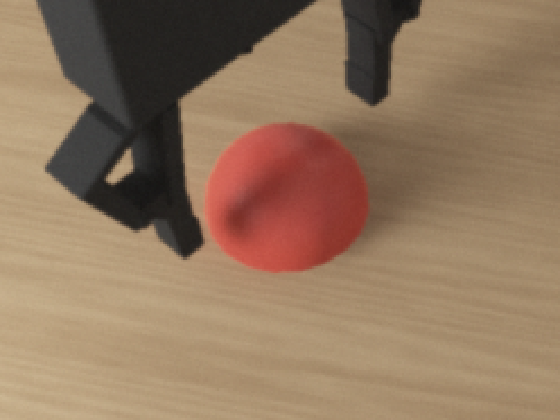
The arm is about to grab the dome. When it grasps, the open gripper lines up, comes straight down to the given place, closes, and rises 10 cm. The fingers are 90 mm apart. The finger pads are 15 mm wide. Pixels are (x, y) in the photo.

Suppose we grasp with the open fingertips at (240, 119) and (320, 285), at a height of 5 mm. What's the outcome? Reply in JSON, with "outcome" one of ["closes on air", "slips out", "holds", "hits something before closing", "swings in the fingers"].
{"outcome": "holds"}
